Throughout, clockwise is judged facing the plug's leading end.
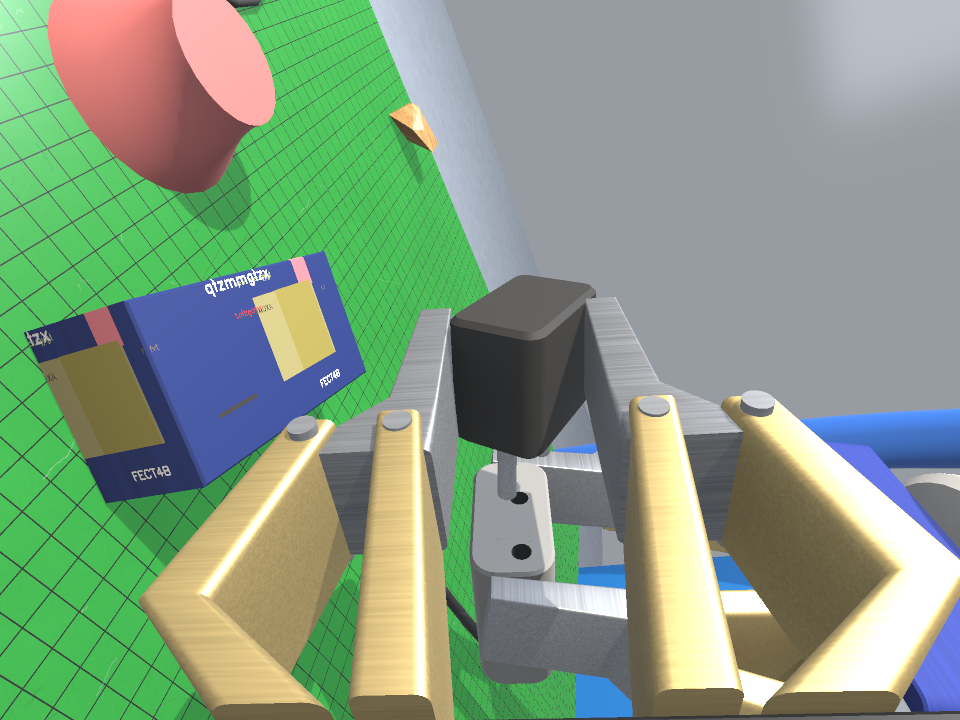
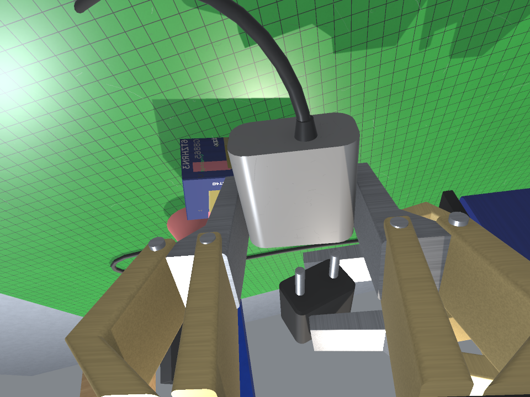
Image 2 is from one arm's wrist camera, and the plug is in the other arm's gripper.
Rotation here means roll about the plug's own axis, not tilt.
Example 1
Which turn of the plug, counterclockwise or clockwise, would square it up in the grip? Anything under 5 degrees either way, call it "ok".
clockwise
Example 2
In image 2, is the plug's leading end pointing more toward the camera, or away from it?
toward
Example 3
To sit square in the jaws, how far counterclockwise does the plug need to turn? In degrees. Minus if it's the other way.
-28
